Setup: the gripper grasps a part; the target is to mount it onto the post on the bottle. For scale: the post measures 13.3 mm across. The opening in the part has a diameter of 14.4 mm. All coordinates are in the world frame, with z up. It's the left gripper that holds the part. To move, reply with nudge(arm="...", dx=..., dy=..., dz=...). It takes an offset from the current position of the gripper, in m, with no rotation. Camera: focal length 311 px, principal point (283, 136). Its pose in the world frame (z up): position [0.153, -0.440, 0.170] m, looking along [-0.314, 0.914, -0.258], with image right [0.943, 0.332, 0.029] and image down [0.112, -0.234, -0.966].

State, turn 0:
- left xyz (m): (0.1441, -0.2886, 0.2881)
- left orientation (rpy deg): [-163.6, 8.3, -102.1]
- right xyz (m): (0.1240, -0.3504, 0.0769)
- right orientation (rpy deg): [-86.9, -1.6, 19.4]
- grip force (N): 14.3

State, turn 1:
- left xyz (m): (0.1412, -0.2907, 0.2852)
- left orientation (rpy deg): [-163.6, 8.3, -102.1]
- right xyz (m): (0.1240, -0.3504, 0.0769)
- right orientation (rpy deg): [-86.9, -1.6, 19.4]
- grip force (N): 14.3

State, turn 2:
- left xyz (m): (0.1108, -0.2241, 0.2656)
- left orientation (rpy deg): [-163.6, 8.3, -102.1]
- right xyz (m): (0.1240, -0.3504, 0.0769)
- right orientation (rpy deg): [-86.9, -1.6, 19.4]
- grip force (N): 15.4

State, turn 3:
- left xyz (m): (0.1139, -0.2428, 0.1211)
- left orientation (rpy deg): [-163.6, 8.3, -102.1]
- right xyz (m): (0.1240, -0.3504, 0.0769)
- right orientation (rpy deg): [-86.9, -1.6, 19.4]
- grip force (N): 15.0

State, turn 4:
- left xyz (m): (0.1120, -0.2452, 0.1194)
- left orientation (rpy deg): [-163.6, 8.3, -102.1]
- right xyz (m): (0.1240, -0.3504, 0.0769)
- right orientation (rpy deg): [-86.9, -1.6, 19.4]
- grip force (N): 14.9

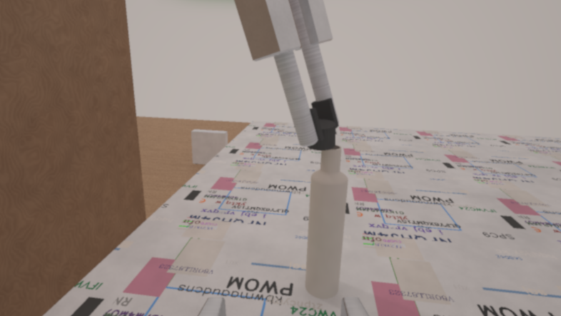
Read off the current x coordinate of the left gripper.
0.1120 m
